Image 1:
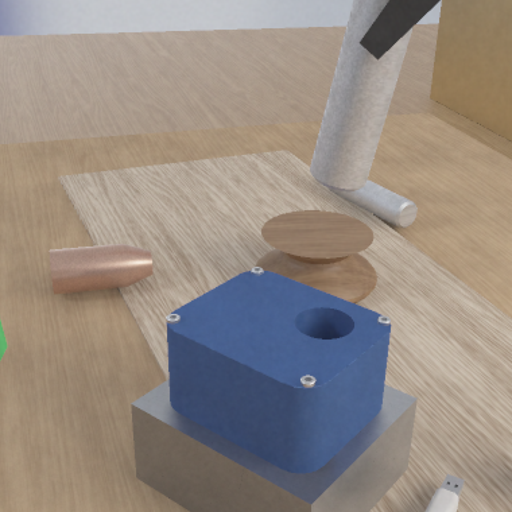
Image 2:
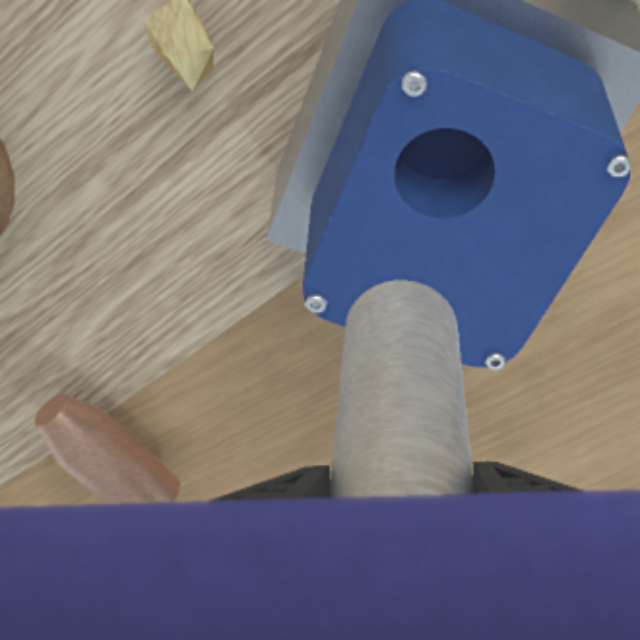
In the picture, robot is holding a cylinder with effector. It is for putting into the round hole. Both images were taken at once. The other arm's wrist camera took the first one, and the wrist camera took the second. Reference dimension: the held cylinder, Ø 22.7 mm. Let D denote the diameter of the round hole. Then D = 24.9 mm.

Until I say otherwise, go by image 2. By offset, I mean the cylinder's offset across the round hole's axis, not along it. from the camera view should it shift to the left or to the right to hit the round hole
to the right
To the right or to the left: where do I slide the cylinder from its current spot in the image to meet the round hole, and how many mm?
To the right, 11.2 mm
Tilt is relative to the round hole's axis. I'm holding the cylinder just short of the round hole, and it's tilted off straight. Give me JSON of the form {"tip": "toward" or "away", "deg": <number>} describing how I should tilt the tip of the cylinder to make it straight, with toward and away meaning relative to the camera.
{"tip": "toward", "deg": 11}
